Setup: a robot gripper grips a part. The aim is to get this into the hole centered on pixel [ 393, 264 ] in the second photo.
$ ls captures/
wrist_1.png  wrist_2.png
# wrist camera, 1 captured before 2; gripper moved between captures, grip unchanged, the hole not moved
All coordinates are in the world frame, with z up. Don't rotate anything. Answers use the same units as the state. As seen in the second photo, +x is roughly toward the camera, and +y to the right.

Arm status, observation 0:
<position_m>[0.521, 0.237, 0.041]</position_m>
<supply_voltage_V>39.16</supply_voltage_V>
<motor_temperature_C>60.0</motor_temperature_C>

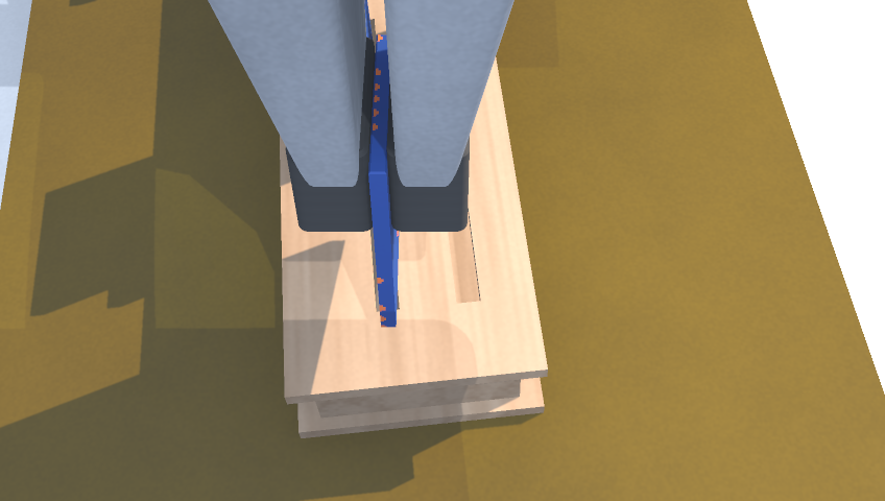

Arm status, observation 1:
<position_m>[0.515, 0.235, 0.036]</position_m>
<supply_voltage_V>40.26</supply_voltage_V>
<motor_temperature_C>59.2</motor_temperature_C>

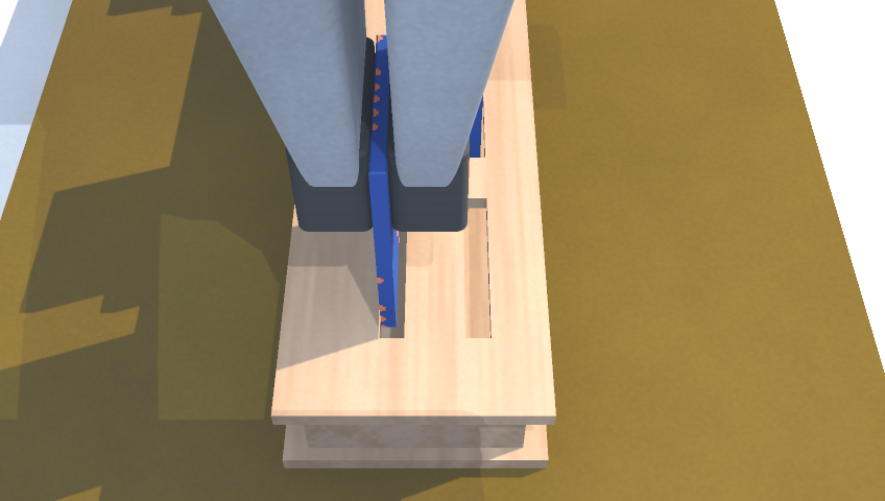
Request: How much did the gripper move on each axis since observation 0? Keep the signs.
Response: [-0.006, -0.002, -0.005]
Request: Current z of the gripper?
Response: 0.036 m
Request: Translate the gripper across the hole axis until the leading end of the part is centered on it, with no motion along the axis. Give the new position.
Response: [0.515, 0.235, 0.036]
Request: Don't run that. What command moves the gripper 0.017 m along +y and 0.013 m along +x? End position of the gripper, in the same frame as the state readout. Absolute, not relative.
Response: [0.528, 0.252, 0.036]
